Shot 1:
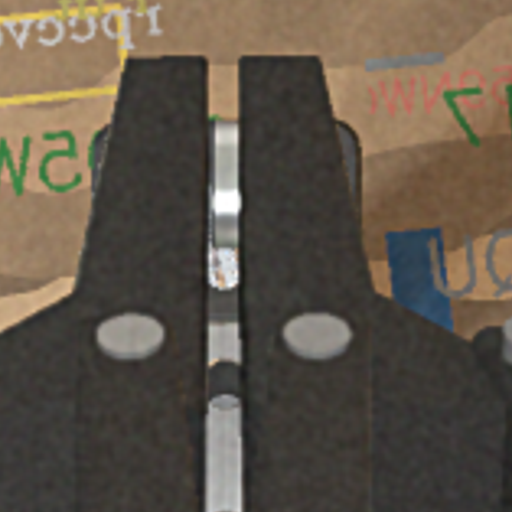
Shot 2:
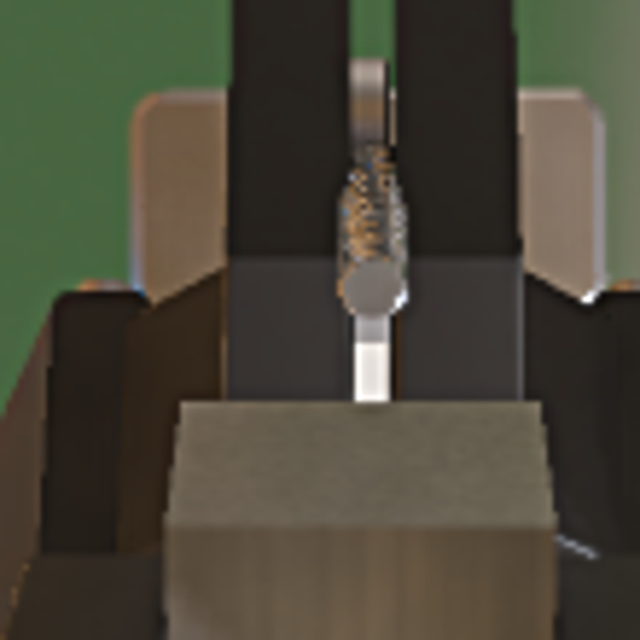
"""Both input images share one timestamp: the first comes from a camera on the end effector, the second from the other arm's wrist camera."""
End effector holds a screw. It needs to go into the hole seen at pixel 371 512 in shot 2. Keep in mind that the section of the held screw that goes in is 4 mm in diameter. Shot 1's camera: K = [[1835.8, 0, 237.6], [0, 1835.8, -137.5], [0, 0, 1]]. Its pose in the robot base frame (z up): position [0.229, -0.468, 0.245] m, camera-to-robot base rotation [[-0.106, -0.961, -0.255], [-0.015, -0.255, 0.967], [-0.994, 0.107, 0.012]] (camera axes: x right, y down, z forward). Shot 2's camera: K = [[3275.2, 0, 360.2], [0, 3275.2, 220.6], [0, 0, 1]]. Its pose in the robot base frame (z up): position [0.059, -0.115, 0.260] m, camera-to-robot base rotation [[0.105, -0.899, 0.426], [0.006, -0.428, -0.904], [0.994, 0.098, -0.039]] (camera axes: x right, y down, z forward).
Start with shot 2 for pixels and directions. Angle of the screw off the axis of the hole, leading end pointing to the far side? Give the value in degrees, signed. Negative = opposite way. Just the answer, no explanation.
0
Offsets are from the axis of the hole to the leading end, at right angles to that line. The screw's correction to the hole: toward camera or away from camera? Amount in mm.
Away from camera, 8.2 mm.
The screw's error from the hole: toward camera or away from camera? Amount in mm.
Toward camera, 8.2 mm.
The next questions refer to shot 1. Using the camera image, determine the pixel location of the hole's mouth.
(225, 382)
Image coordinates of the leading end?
(224, 271)
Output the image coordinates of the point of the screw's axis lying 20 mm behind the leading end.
(224, 207)
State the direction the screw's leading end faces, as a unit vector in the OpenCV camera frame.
[-0.01, 0.50, 0.86]
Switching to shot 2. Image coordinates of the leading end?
(372, 289)
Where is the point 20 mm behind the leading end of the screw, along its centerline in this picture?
(371, 179)
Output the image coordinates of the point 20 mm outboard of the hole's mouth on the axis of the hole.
(370, 376)
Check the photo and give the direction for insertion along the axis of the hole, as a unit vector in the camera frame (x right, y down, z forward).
[0.00, 0.34, -0.94]
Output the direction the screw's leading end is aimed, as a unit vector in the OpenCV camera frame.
[0.00, 0.34, -0.94]
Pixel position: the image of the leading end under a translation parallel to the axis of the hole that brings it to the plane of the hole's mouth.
(373, 377)
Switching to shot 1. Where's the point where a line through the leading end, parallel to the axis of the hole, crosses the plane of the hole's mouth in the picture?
(224, 309)
